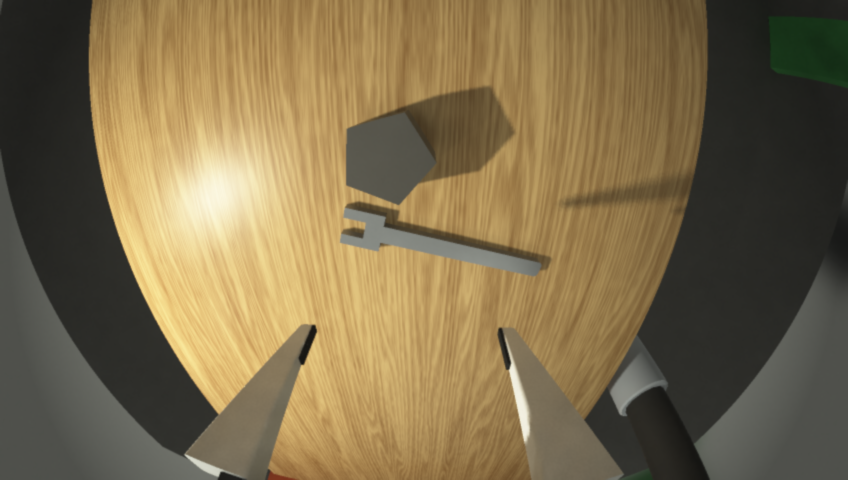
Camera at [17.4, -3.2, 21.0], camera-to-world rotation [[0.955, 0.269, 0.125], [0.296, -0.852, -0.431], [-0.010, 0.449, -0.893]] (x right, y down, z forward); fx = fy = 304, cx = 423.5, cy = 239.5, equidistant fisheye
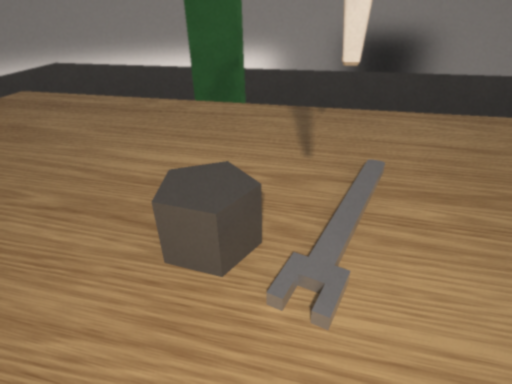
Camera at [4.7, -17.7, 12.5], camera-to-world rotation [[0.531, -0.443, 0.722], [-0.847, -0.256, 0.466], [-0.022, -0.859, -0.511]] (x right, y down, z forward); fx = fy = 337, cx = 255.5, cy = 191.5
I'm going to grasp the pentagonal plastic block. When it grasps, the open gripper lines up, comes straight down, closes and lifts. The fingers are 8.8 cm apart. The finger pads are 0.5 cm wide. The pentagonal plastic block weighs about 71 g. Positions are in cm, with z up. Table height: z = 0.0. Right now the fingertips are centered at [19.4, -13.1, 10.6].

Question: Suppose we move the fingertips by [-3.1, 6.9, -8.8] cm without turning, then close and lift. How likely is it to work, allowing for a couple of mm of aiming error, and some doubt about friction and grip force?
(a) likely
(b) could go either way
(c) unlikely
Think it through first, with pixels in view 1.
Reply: Open fingertips: [329, 141] and [466, 138]
Their height above the table: 1.8 cm
Way in: clear.
The fingers overlap it by 2.1 cm from their tips.
Width at the pads: 4.4 cm
Once gripped, the pads press on it about 20° from head-on.
Weight: about 71 g
Center of mass: [389, 153], 0.9 cm horizontally from the middle of where it's gripped
The pads can hold that.
Answer: a

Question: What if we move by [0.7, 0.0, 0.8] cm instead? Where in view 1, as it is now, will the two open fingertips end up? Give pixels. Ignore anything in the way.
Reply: [326, 343] and [514, 344]

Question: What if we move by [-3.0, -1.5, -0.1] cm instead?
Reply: [263, 327] and [428, 337]

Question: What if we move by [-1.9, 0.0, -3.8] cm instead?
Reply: [304, 275] and [454, 277]

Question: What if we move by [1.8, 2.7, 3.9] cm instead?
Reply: [340, 364] and [587, 356]
